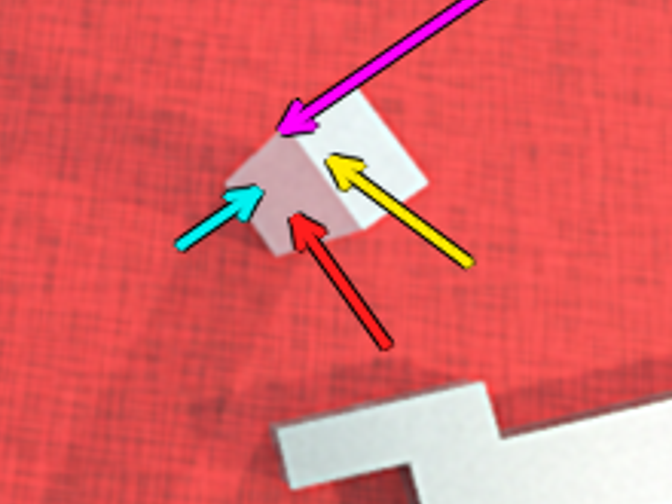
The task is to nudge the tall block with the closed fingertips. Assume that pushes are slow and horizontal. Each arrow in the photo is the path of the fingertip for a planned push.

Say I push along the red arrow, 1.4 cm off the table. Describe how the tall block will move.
It slides along with almost no turn.

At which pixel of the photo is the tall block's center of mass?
[306, 183]

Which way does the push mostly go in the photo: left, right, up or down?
up
